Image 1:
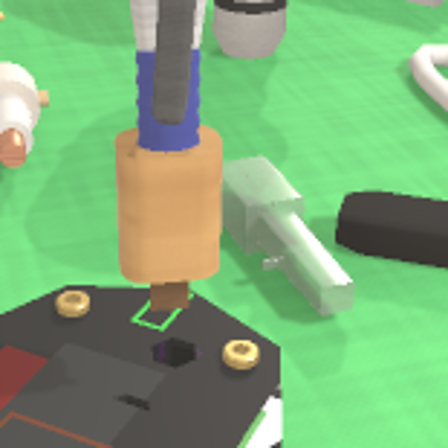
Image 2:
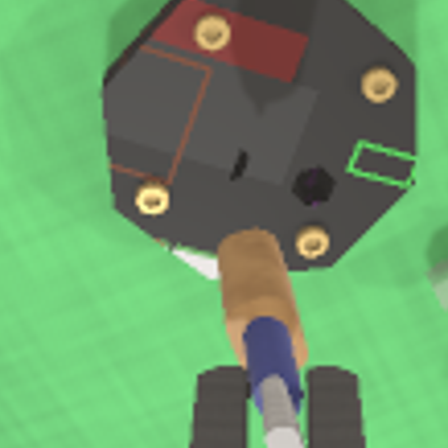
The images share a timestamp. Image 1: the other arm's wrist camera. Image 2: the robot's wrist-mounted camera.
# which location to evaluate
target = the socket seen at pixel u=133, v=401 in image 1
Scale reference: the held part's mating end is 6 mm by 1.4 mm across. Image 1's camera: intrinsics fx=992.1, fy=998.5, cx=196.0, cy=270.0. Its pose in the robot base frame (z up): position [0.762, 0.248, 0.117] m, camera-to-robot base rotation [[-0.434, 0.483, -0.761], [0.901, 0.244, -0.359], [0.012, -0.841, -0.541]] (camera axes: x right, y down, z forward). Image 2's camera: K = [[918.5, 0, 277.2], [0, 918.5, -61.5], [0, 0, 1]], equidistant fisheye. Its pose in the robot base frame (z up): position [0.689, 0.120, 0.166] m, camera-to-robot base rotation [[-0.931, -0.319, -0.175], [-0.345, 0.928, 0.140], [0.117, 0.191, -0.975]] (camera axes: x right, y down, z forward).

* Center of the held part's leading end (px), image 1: [169, 306]
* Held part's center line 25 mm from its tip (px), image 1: [168, 159]
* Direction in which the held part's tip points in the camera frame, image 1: [-0.01, 0.84, 0.54]
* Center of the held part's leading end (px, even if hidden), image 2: [249, 245]
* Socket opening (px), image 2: [240, 165]
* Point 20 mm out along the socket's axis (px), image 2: [250, 216]
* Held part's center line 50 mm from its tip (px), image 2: [287, 442]
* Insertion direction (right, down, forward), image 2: [-0.12, -0.19, 0.97]
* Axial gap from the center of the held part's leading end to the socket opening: 19.4 mm
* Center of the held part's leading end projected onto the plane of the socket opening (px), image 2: [240, 194]
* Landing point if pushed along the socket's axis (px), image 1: [169, 404]

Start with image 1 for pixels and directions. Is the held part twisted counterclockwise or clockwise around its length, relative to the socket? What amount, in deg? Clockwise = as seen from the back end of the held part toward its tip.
Can't tell exactly from this view: probably between 19° counterclockwise and 47° counterclockwise. A closer look or another angle would help.

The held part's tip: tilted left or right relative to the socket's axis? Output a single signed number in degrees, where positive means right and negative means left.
0

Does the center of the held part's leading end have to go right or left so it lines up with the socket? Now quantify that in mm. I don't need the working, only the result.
Left, 5.9 mm

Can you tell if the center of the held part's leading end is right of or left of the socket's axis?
Right

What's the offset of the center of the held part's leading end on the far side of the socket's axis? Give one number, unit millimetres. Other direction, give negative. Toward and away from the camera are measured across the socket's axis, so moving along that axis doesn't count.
-1.0
